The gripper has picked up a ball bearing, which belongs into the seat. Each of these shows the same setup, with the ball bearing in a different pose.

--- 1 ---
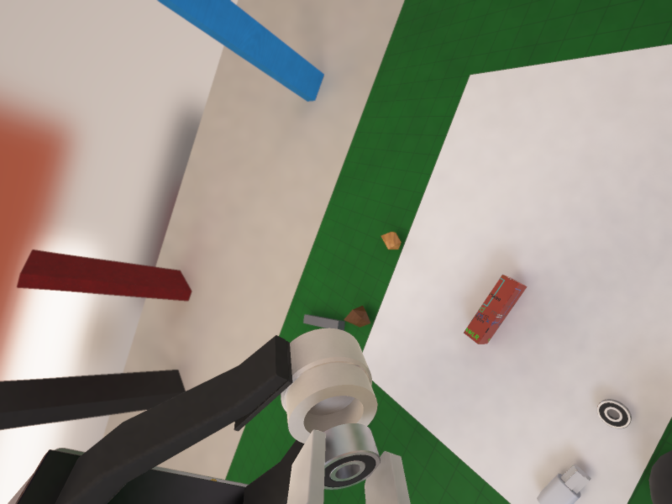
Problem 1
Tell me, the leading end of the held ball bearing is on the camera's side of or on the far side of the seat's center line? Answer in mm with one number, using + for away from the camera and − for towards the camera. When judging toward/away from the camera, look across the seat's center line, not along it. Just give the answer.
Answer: -0.2

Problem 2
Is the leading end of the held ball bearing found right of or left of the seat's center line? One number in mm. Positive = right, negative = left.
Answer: 0.2

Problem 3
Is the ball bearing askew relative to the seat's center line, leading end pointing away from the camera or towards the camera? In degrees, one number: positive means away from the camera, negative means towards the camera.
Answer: -2

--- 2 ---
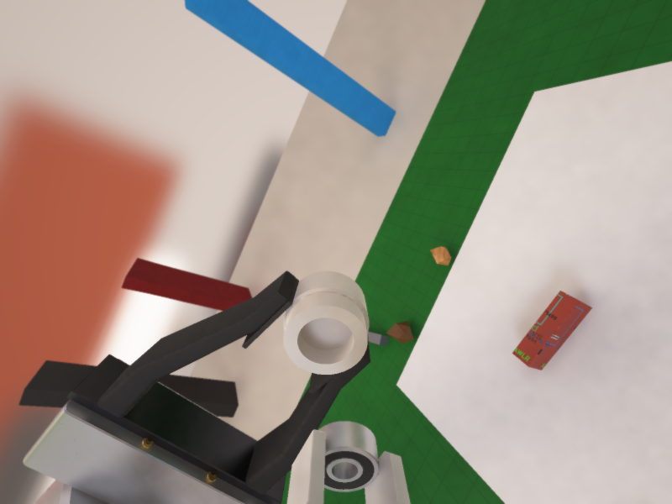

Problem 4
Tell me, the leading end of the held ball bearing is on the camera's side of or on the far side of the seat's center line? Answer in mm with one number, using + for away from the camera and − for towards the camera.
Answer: 18.1

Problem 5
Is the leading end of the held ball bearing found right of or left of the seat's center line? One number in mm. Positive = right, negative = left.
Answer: 5.8

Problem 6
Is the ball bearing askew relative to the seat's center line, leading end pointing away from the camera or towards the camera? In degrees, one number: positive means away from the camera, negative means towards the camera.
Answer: -1
